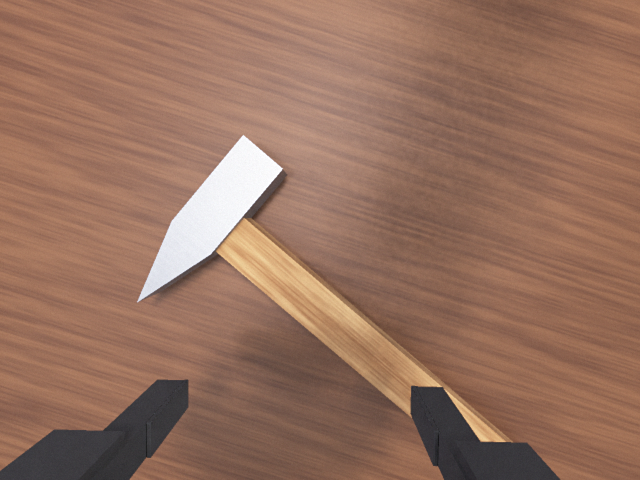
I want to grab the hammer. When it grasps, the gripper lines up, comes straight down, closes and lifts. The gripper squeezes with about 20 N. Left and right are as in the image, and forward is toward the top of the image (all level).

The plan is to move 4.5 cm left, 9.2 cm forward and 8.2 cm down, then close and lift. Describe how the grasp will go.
It swings in the fingers, since they grip too far from its center of mass.

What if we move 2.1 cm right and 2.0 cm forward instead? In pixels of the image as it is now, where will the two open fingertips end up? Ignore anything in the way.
(239, 345) and (463, 351)
